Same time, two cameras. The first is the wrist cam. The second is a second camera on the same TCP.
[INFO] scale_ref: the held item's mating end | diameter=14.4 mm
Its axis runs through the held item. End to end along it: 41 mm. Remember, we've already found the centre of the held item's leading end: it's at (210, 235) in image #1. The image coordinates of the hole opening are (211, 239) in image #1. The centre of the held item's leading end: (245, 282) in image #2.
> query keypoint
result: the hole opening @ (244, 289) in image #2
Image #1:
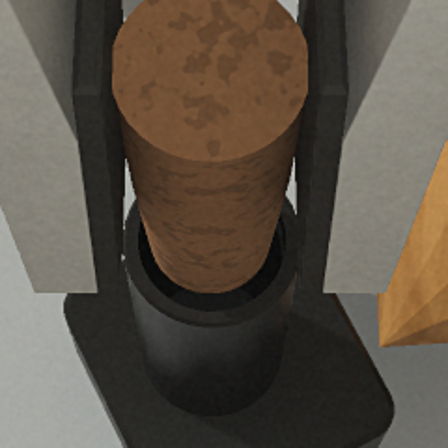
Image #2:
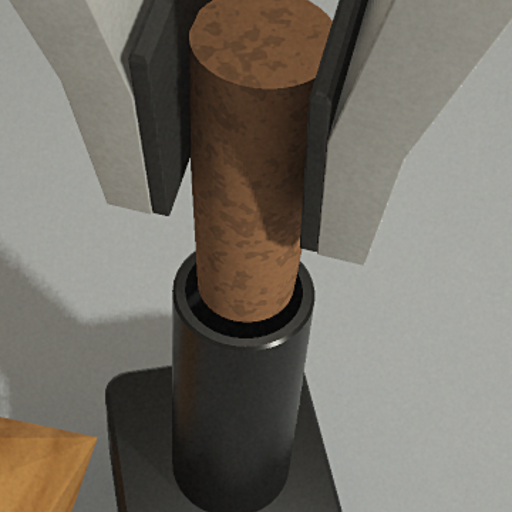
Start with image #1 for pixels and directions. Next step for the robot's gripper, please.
It's lined up and straight, so push it straight in.
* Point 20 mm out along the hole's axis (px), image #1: (211, 171)
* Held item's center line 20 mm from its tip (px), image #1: (210, 165)
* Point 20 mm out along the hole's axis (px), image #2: (252, 185)
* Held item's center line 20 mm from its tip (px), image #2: (253, 176)
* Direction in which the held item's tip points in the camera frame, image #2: [-0.05, 0.66, 0.75]
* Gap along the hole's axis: 2 mm
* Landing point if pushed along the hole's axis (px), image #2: (245, 290)
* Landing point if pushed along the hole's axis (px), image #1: (210, 239)

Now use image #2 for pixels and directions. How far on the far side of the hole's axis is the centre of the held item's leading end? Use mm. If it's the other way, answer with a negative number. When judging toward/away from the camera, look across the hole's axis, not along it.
0
